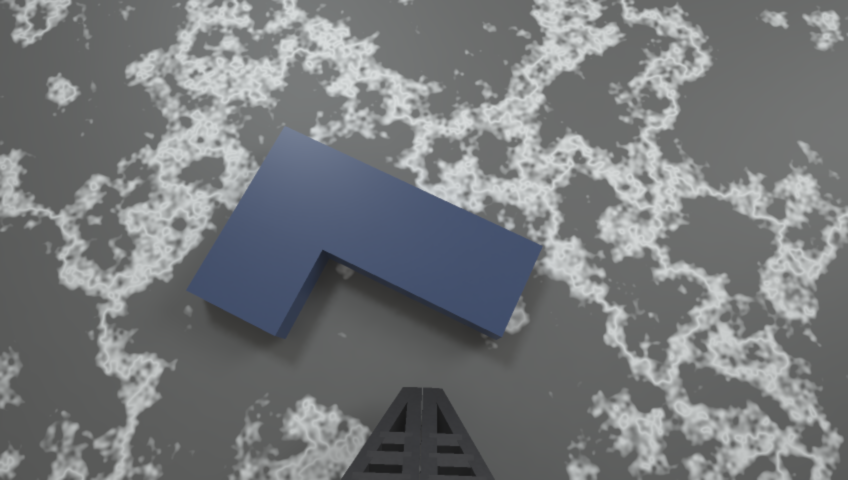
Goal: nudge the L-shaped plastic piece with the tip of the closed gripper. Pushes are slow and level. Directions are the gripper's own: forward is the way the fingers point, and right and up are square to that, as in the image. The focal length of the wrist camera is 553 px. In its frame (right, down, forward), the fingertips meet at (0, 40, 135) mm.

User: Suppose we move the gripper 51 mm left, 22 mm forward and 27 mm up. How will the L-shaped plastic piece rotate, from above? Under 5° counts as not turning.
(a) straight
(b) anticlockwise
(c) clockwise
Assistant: c

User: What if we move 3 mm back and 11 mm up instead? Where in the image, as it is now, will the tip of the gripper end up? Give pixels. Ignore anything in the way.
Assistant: (422, 376)
